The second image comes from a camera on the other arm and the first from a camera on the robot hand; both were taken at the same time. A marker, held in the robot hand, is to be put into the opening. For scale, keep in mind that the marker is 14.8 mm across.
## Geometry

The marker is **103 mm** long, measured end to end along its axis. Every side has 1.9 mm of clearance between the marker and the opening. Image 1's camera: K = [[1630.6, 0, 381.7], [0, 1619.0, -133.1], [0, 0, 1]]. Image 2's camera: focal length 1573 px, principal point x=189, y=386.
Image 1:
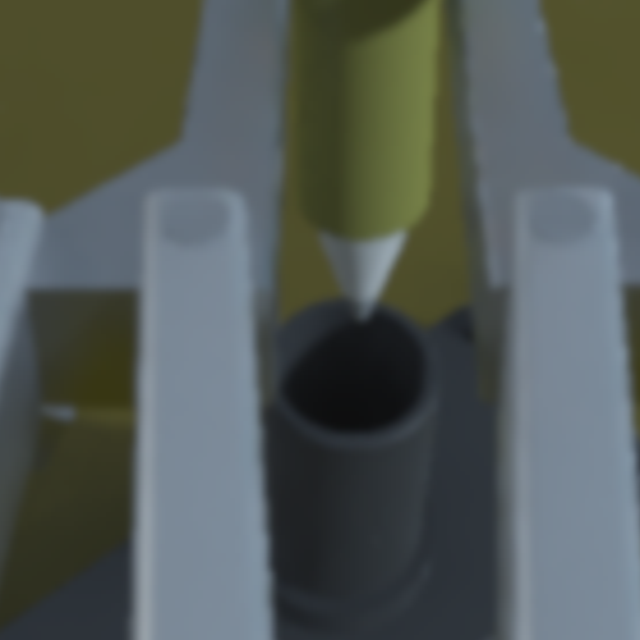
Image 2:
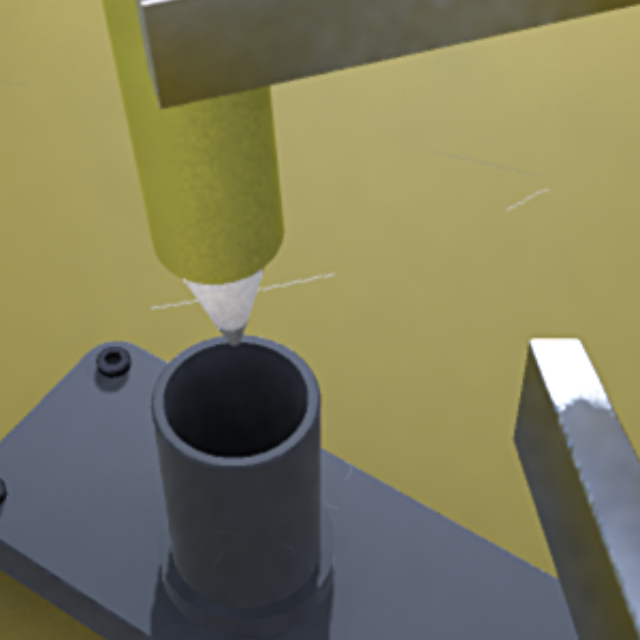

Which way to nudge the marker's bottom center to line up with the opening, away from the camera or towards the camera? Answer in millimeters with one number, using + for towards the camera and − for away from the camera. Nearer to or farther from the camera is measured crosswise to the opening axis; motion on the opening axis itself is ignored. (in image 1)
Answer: -0.5
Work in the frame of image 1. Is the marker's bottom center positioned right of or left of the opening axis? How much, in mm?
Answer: Right, 0.5 mm
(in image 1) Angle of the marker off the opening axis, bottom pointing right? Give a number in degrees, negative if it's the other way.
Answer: 3
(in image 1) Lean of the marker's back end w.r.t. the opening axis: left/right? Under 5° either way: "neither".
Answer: neither
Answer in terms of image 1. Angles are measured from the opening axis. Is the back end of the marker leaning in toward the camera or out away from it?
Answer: away
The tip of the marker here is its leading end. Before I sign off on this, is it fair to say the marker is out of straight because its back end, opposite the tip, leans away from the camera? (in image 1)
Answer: Yes
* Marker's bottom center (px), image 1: x=360, y=315
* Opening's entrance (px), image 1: x=351, y=367
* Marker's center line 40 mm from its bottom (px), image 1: x=364, y=58
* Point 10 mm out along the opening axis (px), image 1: x=355, y=317
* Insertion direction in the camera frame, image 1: [-0.06, 0.79, 0.61]
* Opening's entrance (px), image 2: x=235, y=398
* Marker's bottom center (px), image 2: x=234, y=340
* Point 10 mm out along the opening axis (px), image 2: x=231, y=349
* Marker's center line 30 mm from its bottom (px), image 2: x=209, y=175
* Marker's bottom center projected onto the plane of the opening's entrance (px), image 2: x=238, y=395
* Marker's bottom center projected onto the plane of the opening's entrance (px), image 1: x=355, y=371
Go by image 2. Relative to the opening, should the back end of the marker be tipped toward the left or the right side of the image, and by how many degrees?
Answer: Toward the right side, 3 degrees
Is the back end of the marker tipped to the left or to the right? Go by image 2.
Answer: left
